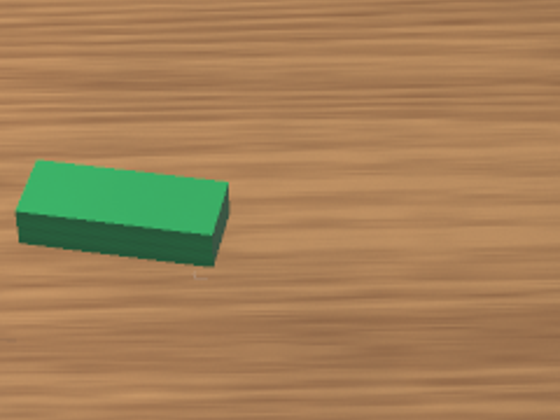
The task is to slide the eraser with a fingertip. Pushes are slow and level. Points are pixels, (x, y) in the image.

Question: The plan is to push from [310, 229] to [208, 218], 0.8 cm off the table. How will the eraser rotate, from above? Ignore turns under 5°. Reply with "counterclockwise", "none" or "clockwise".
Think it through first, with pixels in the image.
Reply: In the image, it goes mostly left.
The center of mass is at [123, 212].
The push's line passes through the center of mass.
Pushing left, through the center of mass, slides it with almost no turn.
Answer: none
